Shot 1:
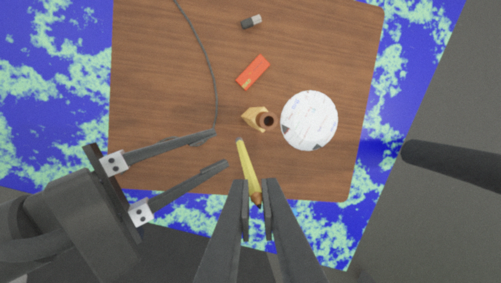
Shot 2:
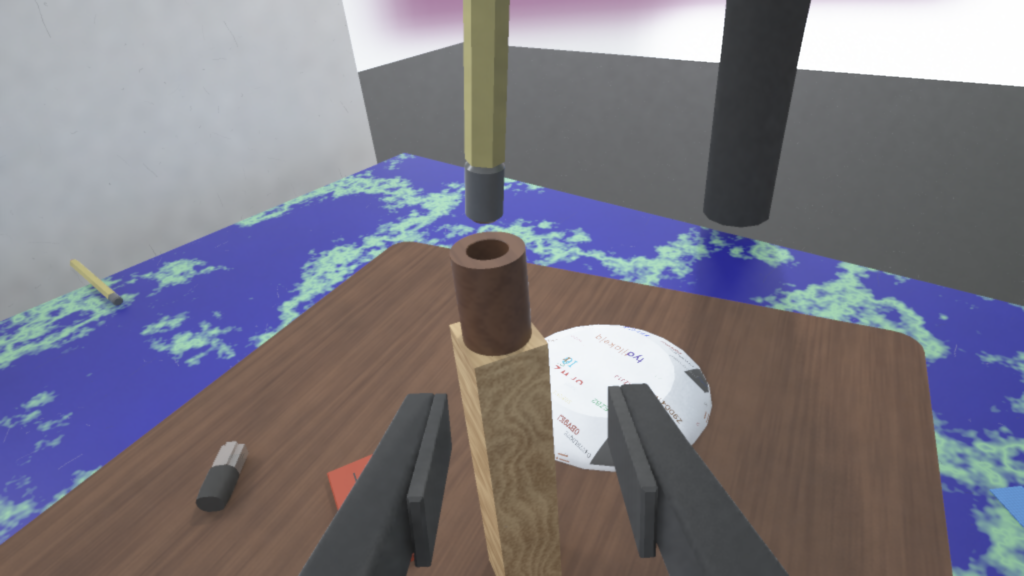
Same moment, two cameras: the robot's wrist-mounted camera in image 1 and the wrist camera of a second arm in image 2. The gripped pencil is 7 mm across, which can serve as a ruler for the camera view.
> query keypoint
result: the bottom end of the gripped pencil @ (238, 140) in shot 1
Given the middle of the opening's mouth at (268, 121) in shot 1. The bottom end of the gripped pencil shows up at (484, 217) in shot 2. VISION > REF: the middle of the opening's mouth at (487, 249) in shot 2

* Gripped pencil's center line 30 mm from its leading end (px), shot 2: (485, 46)
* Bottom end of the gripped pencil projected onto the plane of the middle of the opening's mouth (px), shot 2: (498, 337)
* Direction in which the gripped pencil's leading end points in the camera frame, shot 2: [-0.04, 0.81, 0.58]
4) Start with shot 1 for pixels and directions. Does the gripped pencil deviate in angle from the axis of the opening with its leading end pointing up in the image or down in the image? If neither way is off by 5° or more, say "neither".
Up
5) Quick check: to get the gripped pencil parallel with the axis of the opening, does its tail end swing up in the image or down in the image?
Up
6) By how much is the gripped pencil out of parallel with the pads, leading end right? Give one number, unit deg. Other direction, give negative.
-7.7
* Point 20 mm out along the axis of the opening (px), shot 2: (479, 178)
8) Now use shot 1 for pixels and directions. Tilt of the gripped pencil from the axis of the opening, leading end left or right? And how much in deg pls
Right, 0.4°
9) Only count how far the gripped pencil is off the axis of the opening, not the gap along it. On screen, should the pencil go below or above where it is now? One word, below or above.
above
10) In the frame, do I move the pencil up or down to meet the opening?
up
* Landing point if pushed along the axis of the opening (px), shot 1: (236, 136)
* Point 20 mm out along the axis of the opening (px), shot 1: (273, 122)
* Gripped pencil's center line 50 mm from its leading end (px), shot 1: (244, 158)
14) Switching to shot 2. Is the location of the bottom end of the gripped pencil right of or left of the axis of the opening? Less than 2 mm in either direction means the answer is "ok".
ok
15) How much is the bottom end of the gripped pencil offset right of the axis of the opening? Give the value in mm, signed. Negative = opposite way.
0
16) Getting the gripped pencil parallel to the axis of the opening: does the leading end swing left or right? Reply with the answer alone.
Right
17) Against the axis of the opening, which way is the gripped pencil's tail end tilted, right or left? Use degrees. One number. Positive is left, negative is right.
-6.3
